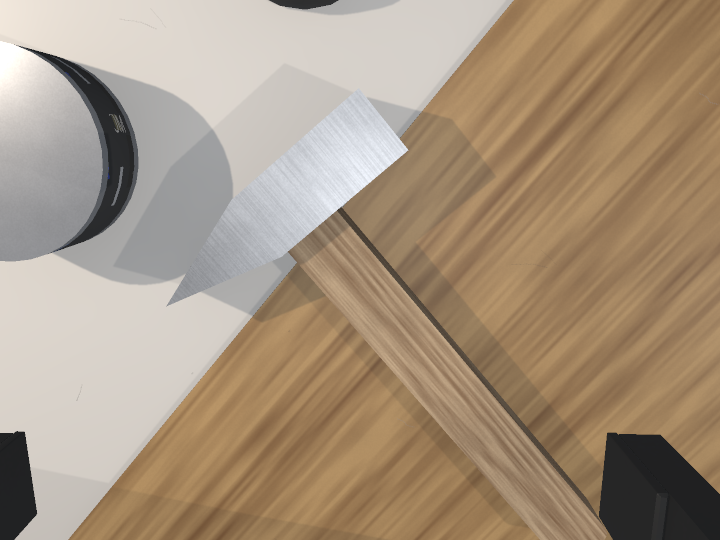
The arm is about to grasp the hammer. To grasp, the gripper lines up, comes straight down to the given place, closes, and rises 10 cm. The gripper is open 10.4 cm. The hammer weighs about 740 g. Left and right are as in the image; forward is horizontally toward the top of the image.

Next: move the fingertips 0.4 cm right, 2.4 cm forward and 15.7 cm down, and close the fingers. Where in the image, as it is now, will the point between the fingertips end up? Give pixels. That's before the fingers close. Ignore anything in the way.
(355, 222)

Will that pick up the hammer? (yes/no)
no
